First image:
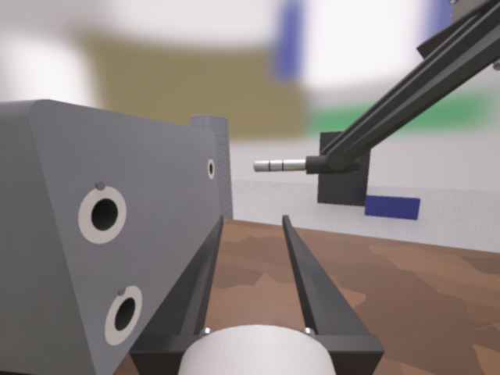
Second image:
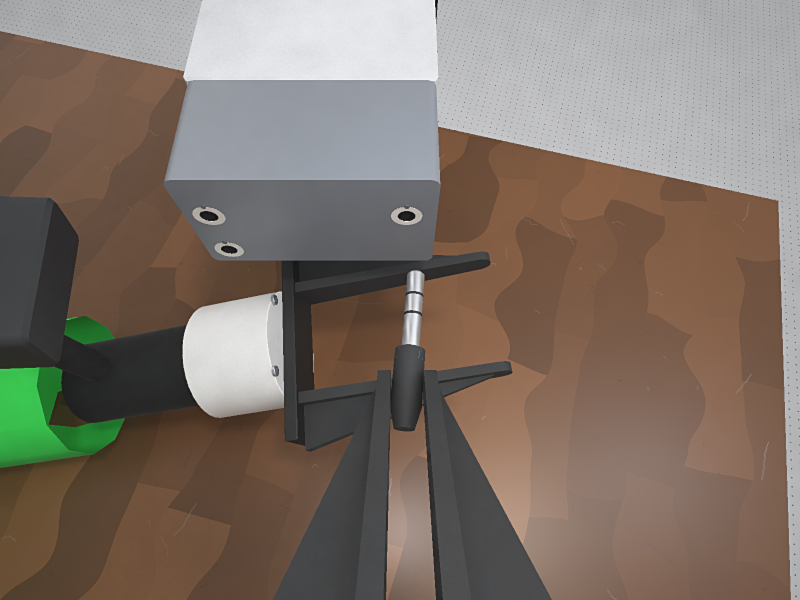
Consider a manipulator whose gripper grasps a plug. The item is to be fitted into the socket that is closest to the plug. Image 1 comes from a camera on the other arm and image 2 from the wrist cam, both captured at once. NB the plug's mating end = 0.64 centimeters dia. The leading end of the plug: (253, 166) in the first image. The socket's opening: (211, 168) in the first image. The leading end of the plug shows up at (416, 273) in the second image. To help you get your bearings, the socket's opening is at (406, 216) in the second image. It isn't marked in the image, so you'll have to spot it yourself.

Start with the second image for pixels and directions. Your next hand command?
Tilt the plug's back end 5° to the right, pivoting on its tip. Move the plug 3.3 mm to the left. Then guide it straight in.
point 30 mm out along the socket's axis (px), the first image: (262, 167)
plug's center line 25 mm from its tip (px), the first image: (297, 165)
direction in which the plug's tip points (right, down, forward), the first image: [-0.98, 0.01, 0.19]
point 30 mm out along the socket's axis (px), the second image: (407, 285)
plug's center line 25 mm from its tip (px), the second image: (411, 336)
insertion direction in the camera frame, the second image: [0.00, -0.91, 0.42]
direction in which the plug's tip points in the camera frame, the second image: [0.08, -0.90, 0.43]
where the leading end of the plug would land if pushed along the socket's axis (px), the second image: (415, 215)
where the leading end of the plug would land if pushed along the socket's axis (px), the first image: (212, 167)
